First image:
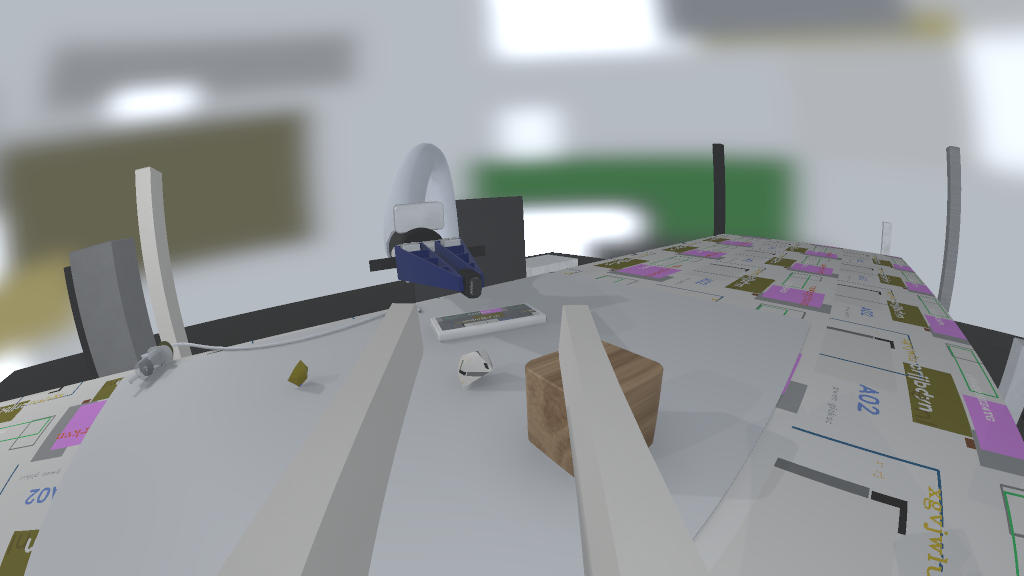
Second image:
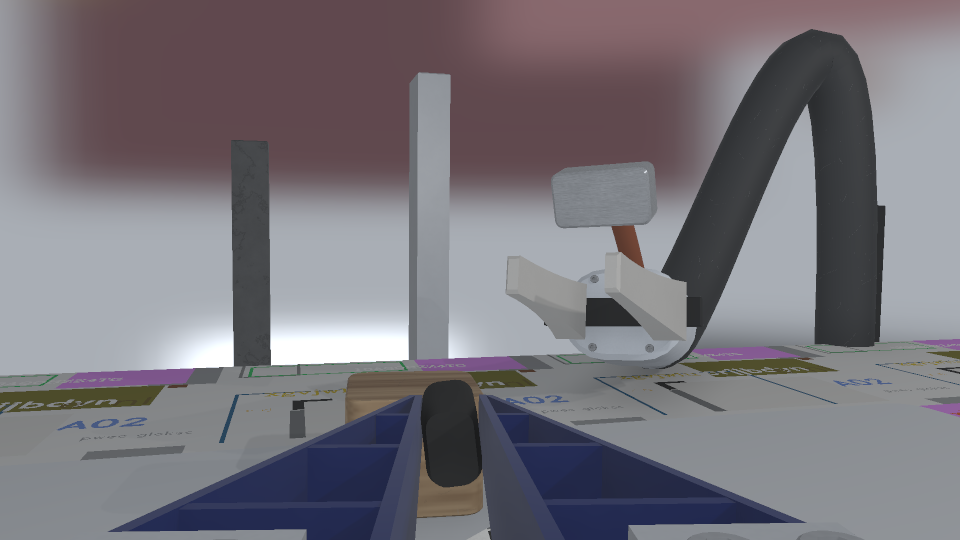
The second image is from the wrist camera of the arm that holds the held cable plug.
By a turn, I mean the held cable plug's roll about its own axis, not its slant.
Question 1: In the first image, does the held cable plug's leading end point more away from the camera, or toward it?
toward

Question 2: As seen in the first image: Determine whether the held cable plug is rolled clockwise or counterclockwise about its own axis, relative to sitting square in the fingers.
clockwise
